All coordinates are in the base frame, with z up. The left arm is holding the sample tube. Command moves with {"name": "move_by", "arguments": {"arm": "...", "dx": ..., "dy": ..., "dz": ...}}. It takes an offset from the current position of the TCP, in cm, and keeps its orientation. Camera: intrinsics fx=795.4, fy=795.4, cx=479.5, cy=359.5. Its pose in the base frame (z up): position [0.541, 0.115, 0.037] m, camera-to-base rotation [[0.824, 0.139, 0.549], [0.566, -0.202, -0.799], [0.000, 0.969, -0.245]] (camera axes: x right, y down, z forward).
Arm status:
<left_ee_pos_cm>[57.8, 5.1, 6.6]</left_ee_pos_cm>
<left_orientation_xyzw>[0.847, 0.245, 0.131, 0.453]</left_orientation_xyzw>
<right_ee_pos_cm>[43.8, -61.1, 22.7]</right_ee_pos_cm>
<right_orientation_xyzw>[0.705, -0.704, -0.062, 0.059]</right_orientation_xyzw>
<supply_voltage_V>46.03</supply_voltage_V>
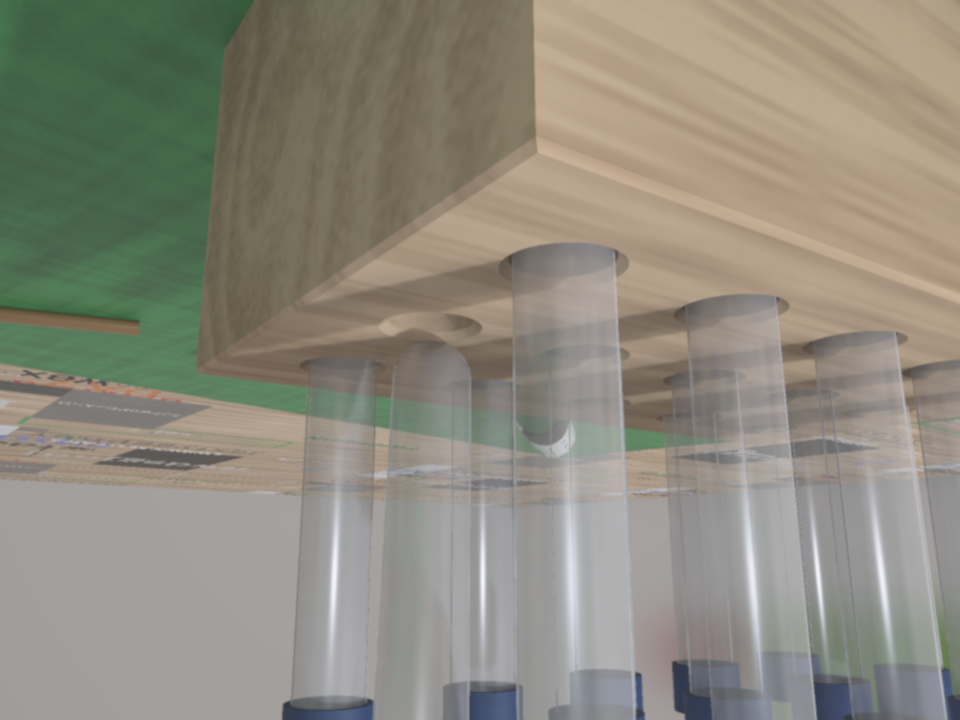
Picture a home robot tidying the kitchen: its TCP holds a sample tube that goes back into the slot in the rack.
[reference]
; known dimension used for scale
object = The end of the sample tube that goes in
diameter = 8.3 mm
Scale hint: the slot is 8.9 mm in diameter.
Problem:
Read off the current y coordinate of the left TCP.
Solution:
5.1
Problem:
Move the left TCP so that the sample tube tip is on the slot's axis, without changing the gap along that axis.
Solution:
{"name": "move_by", "arguments": {"arm": "left", "dx": -0.3, "dy": 0.5, "dz": 0.0}}
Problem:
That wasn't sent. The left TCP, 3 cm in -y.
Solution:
{"name": "move_by", "arguments": {"arm": "left", "dx": 0.0, "dy": -3.0, "dz": 0.0}}
